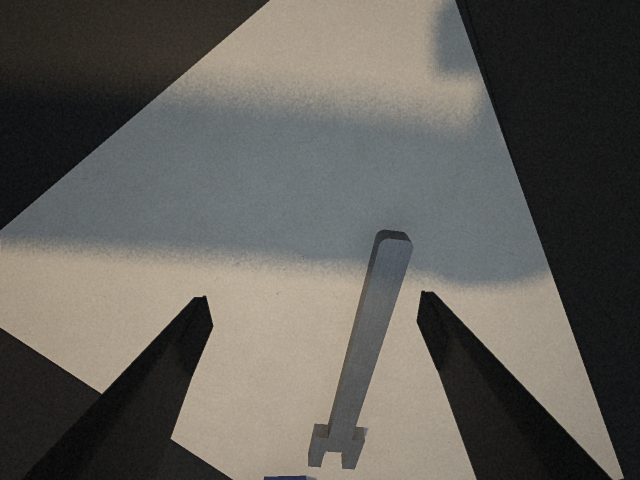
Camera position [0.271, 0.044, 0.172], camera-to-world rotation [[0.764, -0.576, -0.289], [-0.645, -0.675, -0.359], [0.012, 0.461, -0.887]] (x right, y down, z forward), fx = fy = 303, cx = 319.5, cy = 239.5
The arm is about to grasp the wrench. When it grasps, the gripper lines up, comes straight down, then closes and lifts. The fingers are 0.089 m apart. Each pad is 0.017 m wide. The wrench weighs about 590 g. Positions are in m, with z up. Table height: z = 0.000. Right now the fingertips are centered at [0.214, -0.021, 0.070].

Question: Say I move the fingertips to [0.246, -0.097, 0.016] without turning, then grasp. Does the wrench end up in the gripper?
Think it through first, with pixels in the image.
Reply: Open fingertips: [360, 300] and [497, 296]
Their height above the table: 0.016 m
Way in: clear.
Between the pads: nothing. They close 0.003 m short of it.
Answer: No

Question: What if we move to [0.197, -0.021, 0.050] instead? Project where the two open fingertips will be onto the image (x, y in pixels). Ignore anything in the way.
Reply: [199, 302] and [376, 297]

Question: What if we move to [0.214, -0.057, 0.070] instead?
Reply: [269, 356] and [459, 351]

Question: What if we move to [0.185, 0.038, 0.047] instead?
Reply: [83, 234] and [279, 230]

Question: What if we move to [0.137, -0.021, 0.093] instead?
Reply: [76, 437] and [281, 432]

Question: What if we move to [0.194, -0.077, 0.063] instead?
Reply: [270, 383] and [437, 379]

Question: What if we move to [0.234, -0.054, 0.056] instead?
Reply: [298, 311] and [479, 307]

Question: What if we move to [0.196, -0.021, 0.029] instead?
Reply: [211, 278] and [368, 275]

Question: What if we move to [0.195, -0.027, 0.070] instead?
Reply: [193, 341] and [389, 336]
